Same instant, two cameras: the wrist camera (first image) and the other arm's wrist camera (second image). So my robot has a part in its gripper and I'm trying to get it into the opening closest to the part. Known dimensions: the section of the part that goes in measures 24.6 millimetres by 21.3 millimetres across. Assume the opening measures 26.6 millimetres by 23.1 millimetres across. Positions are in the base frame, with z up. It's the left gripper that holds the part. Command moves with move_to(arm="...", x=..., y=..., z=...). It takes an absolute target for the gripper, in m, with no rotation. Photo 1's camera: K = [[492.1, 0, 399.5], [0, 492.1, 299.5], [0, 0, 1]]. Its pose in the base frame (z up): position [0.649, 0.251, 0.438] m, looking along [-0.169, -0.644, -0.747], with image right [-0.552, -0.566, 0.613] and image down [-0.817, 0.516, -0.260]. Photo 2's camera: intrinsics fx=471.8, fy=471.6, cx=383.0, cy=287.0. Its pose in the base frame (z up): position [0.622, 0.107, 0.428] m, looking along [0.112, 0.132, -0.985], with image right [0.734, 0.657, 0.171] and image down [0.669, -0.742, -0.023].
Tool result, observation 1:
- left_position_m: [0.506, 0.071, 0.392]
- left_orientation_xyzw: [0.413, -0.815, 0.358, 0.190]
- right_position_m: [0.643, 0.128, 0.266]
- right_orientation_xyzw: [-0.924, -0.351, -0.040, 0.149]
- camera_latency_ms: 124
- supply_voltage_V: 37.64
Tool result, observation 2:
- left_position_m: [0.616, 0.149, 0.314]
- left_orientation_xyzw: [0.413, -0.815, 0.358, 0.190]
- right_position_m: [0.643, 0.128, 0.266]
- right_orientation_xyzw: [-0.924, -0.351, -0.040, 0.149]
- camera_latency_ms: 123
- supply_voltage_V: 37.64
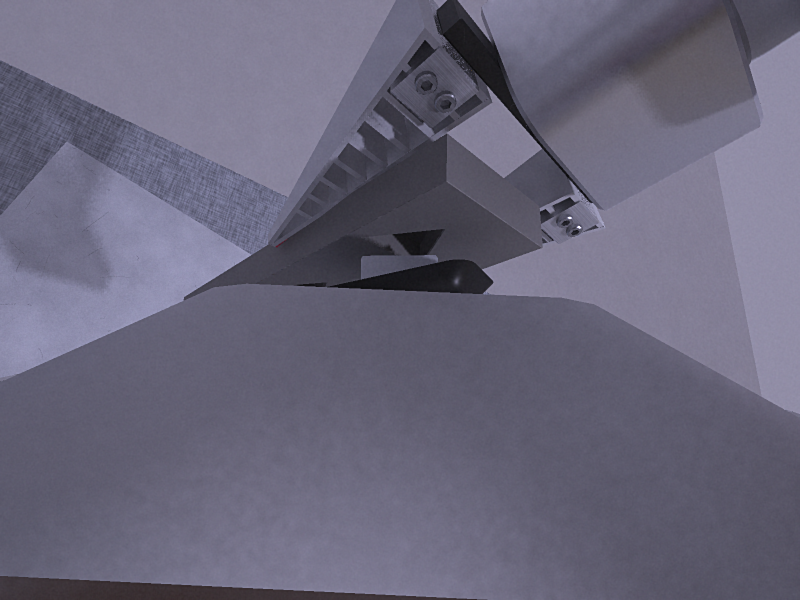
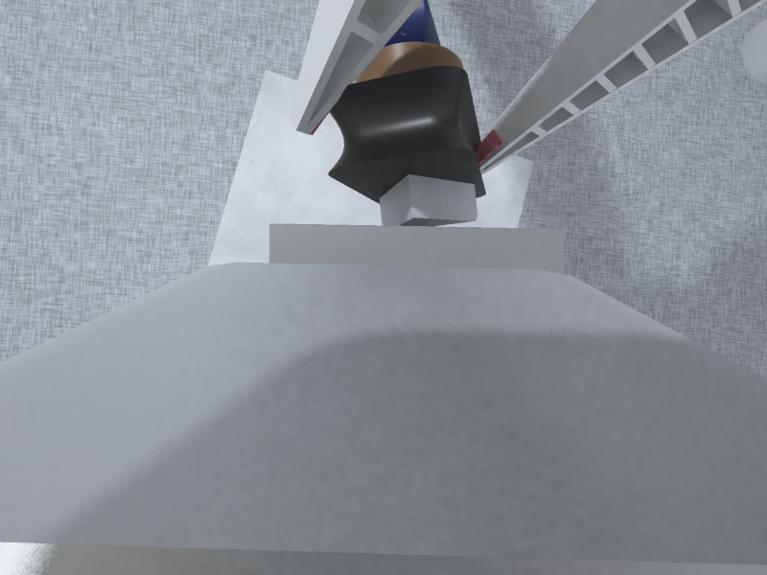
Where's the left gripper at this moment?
[0.616, 0.149, 0.314]
